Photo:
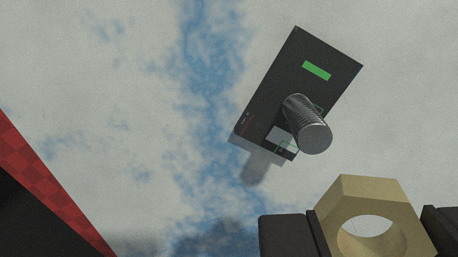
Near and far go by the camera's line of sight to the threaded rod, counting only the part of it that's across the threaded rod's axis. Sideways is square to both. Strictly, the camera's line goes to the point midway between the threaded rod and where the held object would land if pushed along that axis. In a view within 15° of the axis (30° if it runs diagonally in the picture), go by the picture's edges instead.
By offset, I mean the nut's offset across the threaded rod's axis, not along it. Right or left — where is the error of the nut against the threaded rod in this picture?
Right
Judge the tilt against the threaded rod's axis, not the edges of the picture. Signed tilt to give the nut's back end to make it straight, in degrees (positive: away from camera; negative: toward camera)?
+17°
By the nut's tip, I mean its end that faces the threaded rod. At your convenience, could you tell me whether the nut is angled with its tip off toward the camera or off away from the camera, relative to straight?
Away
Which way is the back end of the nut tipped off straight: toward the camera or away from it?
The back end is tipped toward the camera.
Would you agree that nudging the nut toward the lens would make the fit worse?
No
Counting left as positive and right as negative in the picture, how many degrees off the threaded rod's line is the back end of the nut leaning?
9°
